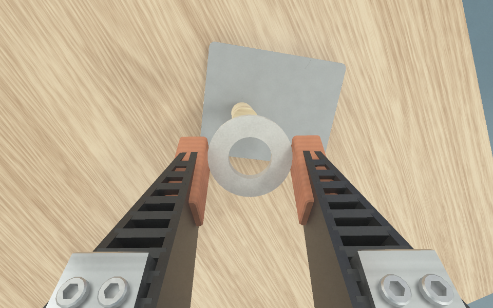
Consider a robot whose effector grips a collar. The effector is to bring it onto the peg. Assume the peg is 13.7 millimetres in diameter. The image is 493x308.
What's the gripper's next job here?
Swing the collar's rear end 4 deg to the right, pivoting on its leading end. Shift the collar 9.6 mm toward the top of the picture. Then guide it straight on.
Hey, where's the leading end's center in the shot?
[249, 155]
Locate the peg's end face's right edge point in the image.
[258, 120]
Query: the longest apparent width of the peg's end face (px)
26
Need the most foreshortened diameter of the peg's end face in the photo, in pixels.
26
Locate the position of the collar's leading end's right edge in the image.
[290, 155]
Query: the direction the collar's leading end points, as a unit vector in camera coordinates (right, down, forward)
[0.00, -0.29, 0.96]
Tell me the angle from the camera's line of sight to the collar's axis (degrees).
17
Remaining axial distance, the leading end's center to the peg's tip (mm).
Can't tell exactly from nearly end-on: about 21 to 35 mm. A side view would settle it.
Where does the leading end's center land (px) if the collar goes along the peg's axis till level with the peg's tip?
[245, 139]
